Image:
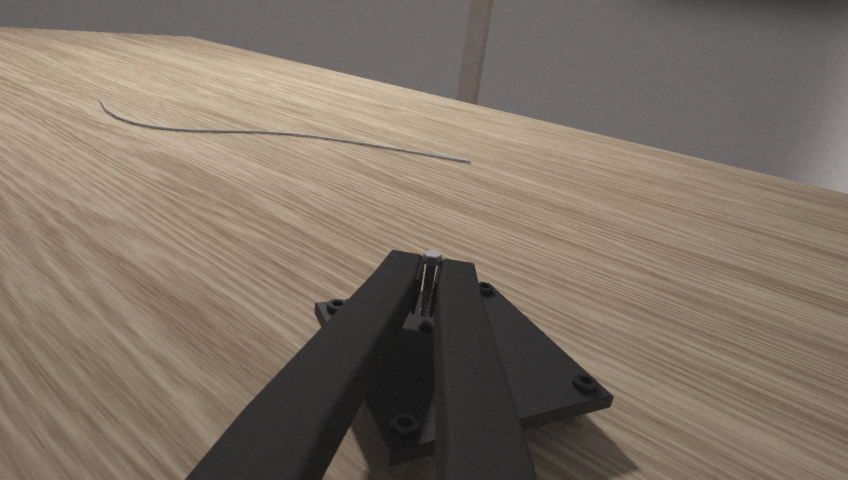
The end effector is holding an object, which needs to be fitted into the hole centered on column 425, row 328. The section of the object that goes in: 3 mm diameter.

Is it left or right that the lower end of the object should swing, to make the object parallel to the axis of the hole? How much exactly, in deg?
0.0°
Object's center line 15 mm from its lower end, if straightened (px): (430, 270)
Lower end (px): (424, 314)
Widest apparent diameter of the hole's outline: 12 px
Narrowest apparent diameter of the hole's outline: 7 px
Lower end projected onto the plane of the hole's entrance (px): (423, 319)
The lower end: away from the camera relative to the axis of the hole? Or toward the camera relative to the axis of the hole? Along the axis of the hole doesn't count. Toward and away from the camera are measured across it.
Away
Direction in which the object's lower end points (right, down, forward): [-0.12, 0.91, 0.39]
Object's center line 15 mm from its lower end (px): (430, 270)
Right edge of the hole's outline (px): (431, 329)
